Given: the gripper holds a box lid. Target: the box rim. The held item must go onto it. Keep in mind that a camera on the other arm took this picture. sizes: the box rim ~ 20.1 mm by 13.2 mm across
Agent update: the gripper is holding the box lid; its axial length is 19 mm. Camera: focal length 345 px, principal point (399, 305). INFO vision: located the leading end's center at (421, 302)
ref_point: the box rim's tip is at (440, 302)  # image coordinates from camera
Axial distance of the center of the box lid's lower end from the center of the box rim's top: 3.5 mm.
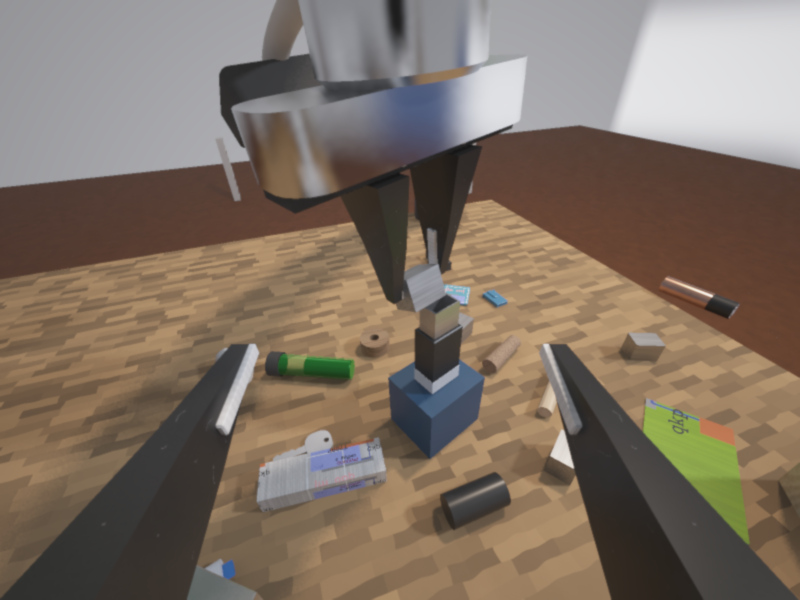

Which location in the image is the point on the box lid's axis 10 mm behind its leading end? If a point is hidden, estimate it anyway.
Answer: (417, 286)

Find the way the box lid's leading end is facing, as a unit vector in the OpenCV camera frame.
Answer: [0.29, 0.91, 0.31]

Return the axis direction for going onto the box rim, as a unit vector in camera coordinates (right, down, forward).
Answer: [0.03, 0.81, 0.59]

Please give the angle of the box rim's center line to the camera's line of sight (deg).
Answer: 54

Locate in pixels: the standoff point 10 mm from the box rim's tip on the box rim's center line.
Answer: (440, 288)

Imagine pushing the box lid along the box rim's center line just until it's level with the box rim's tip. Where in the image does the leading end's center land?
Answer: (421, 307)

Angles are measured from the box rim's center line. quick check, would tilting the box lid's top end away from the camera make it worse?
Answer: yes

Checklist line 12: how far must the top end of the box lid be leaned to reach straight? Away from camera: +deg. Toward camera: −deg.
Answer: -16°

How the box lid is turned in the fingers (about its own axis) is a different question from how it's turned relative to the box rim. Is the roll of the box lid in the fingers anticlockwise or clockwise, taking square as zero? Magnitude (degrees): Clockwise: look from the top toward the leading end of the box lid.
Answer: 2 degrees anticlockwise

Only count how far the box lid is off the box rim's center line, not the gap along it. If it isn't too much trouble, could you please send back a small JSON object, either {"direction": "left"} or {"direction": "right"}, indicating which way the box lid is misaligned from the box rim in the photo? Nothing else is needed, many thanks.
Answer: {"direction": "left"}

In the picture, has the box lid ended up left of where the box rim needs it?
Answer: Yes

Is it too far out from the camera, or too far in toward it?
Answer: Too far in toward the camera, 5.4 mm.
